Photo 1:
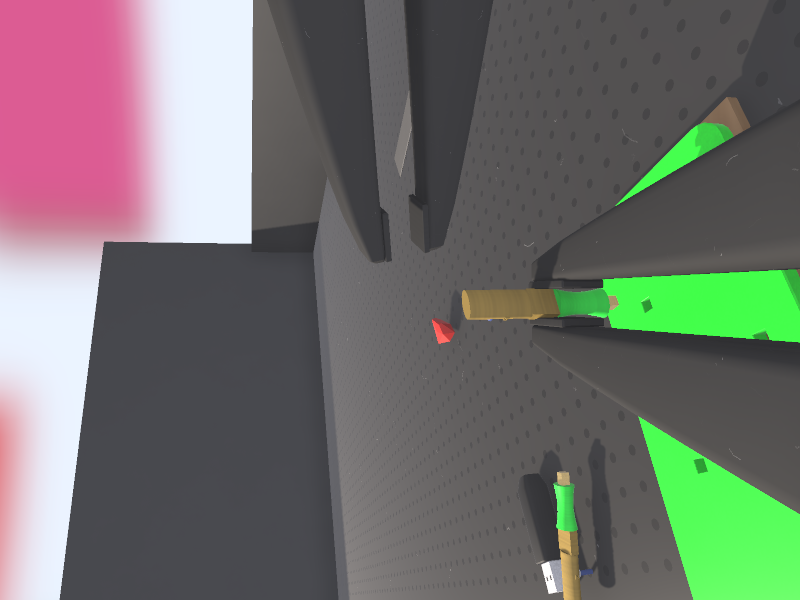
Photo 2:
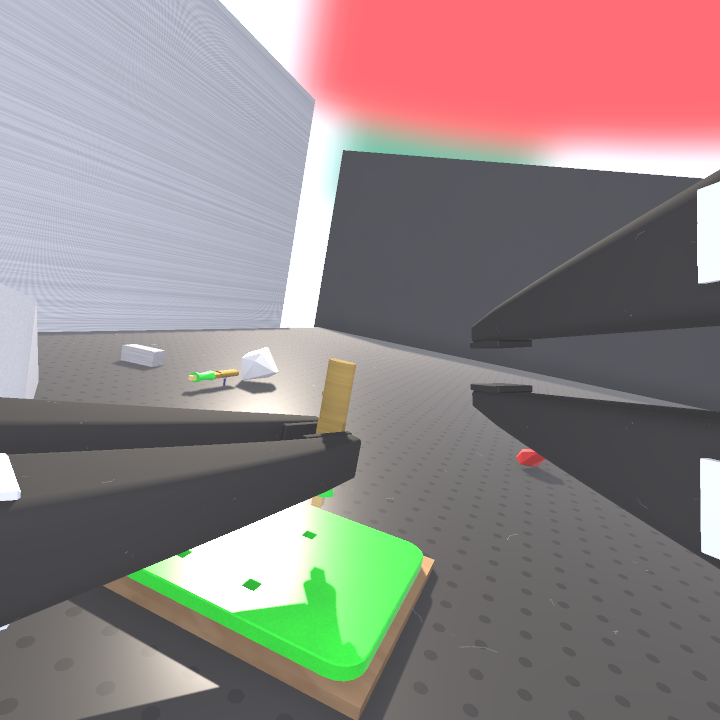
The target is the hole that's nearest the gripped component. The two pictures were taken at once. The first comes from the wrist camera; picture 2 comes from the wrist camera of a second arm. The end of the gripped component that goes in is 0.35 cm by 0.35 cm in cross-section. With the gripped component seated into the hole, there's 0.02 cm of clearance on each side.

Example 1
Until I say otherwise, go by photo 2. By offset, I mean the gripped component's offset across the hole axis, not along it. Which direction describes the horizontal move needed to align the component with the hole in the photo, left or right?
Left
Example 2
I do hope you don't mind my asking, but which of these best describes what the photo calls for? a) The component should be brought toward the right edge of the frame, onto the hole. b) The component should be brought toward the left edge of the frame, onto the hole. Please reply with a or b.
b
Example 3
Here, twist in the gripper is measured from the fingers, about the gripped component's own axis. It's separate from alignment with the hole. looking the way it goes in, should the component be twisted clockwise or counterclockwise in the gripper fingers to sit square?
clockwise
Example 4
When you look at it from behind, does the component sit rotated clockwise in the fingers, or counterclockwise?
counterclockwise
